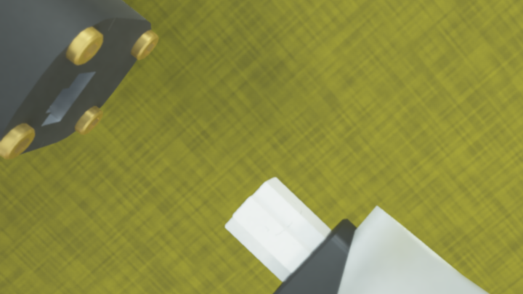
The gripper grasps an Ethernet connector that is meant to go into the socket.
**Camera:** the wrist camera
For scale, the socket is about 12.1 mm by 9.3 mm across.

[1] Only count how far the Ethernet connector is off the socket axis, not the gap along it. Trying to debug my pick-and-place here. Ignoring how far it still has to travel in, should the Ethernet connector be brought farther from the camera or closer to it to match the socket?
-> Farther
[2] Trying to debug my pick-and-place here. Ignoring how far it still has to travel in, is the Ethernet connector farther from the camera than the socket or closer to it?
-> Closer
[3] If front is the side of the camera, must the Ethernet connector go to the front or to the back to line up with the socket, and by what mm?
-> To the back, 4.5 mm.
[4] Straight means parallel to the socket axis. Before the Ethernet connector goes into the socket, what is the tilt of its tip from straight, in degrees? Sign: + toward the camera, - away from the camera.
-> -6°
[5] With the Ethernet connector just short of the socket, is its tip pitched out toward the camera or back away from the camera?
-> Back away from the camera
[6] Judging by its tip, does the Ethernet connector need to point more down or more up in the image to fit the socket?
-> down
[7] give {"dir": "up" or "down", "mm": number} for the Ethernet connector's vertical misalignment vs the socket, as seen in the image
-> {"dir": "up", "mm": 5.3}
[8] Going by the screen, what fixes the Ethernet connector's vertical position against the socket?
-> Bring it lower
